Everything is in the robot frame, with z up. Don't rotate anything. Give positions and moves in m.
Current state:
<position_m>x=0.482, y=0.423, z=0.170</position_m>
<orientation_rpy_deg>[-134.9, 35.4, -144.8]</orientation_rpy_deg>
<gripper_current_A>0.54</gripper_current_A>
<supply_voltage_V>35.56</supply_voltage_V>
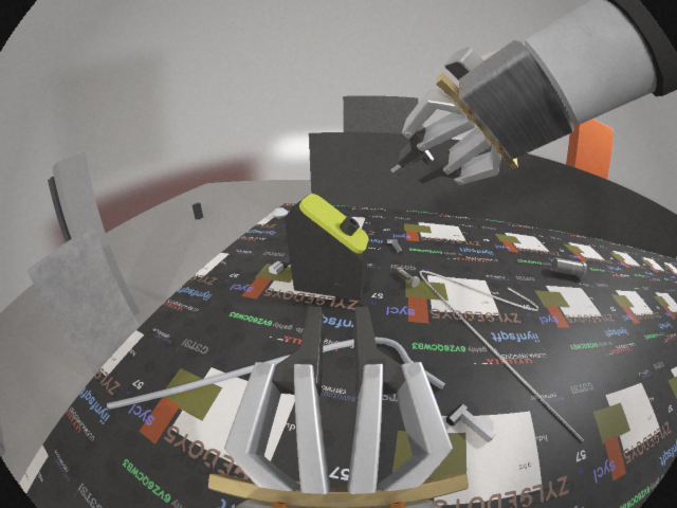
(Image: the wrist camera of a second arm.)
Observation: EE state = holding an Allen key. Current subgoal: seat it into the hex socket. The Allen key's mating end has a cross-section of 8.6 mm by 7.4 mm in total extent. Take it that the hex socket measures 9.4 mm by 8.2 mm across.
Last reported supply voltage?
35.56 V
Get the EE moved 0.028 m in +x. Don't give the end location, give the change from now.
x=0.028, y=0.000, z=0.000
